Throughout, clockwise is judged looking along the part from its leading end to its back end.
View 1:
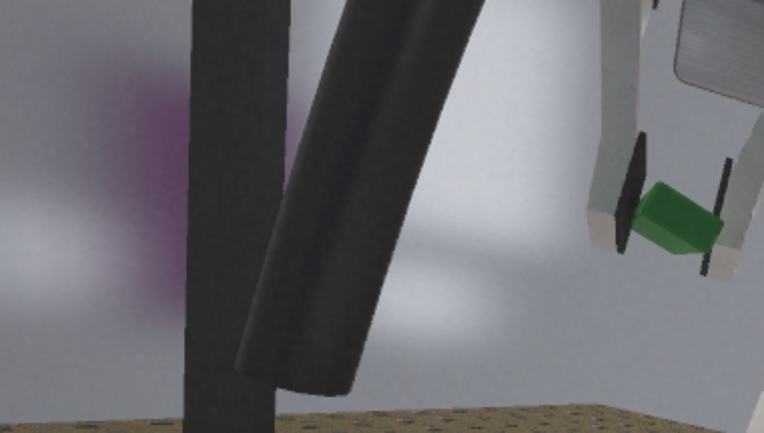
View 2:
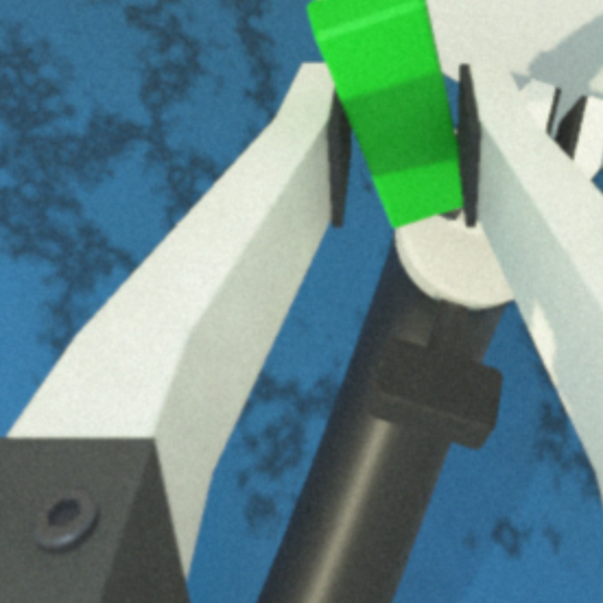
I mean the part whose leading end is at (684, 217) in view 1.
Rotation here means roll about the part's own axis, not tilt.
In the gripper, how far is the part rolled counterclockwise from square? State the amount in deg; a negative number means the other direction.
-16
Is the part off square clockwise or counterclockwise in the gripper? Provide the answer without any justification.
Clockwise
